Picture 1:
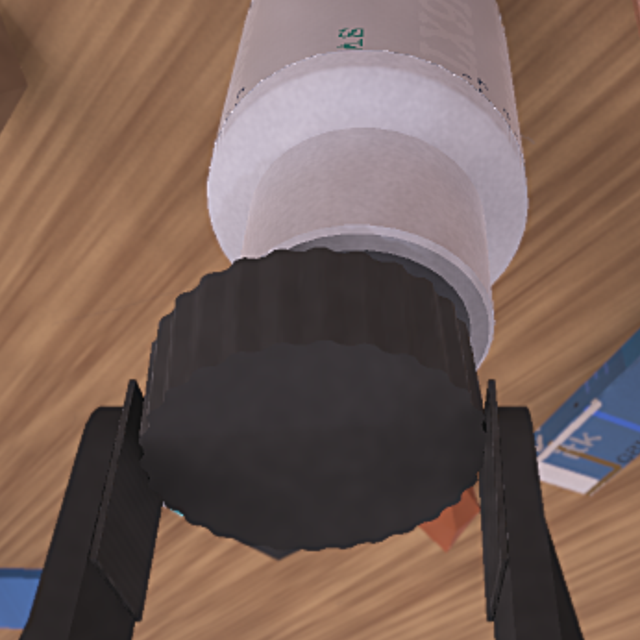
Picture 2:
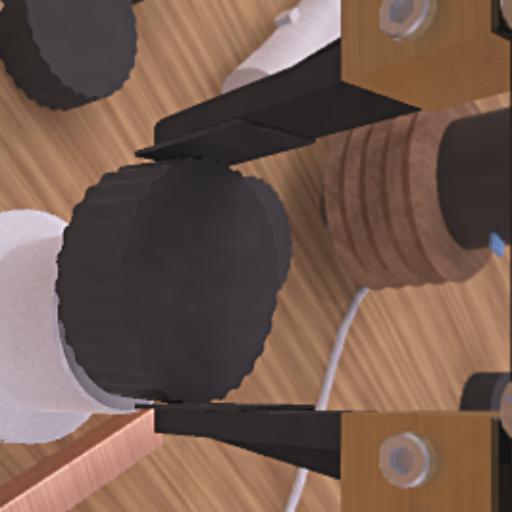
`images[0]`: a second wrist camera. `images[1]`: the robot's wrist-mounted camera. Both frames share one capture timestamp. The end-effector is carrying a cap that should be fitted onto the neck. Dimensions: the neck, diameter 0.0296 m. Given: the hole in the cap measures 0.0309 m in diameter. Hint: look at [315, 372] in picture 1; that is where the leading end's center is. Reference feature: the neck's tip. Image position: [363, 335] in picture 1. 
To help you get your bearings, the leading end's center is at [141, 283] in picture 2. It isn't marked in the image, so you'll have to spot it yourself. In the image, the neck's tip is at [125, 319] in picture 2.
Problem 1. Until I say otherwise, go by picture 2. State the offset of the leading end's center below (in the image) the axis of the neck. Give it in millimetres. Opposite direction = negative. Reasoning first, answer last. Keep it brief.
Leading end at [141, 283], neck at [125, 319]
Gap along the axis ≈ 4.6 mm
Pushed straight on, it lands at [119, 285]
Its miss has a component of 34.2 px up in the image
Scale that way ≈ 6.44 px/mm
Offset = 34.2 / 6.44 = 5.3 mm
So: -5.3
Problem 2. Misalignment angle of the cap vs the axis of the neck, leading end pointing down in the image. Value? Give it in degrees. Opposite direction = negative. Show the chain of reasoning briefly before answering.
Leading end at [141, 283]
10 mm back along its center line: [193, 283]
If it were straight, that would be at [193, 276]
The difference has a component of 6.5 px down in the image
At about 7.03 px/mm, that's 6.5 / 7.03 = 0.9 mm
Its back end leans asin(0.9 / 10) = 5° that way, so its leading end points up in the image
So: -5
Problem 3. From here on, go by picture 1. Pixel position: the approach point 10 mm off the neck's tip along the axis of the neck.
[359, 402]
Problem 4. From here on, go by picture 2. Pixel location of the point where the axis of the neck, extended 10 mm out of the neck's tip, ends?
[174, 315]
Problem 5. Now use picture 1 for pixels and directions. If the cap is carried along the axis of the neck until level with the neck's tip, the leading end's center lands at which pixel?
[317, 343]
